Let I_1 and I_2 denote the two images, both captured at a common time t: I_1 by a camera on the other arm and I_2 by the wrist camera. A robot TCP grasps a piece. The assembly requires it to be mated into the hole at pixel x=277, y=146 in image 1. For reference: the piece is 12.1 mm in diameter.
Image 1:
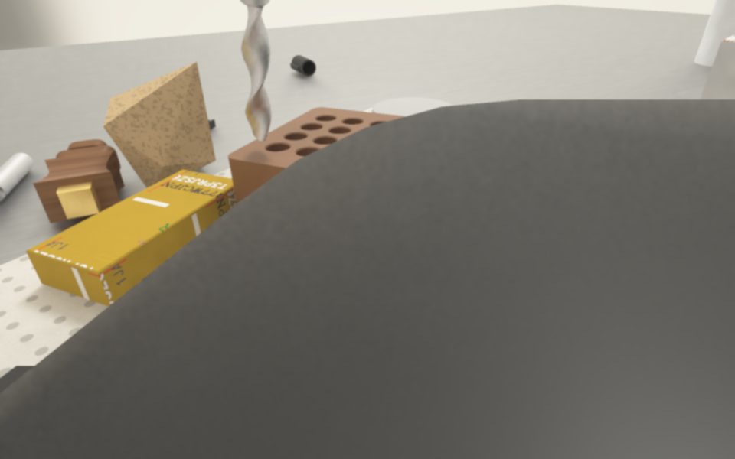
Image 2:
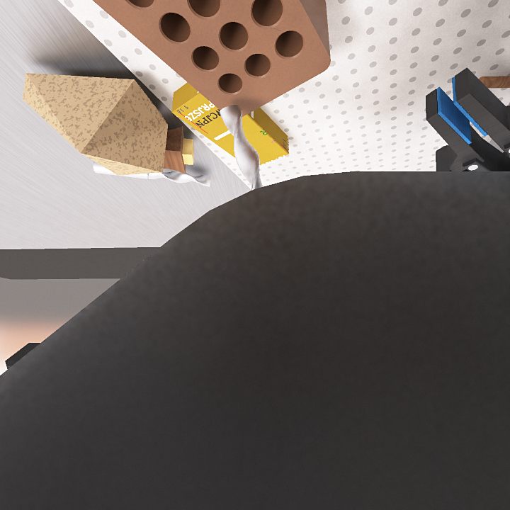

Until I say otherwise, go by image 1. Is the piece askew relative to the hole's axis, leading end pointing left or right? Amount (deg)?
left, 5°
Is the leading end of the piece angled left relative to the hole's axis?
yes
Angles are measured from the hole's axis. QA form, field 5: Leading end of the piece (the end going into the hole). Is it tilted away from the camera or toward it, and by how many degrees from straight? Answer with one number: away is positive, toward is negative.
17°
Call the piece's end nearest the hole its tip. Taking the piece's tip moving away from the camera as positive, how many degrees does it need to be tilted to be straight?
-17°
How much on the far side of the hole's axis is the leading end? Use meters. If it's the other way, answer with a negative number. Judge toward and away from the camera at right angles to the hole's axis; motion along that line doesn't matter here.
-0.0019
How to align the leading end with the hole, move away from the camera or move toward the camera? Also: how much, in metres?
away, 0.0019 m
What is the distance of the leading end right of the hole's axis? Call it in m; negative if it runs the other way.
-0.0083
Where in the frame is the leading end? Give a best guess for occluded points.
(259, 134)
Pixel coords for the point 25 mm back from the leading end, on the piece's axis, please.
(257, 88)
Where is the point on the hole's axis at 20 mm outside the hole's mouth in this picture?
(273, 107)
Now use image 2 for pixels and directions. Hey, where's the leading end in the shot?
(230, 109)
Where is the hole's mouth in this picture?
(230, 84)
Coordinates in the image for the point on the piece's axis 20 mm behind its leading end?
(240, 139)
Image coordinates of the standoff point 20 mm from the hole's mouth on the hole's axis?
(229, 116)
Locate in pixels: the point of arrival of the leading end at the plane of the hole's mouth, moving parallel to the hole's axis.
(230, 97)
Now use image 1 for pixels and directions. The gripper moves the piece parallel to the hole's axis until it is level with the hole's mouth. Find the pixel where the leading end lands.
(261, 149)
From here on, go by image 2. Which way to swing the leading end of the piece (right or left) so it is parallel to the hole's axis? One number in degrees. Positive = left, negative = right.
-18
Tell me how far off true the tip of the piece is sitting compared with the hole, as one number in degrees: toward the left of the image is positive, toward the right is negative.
18°
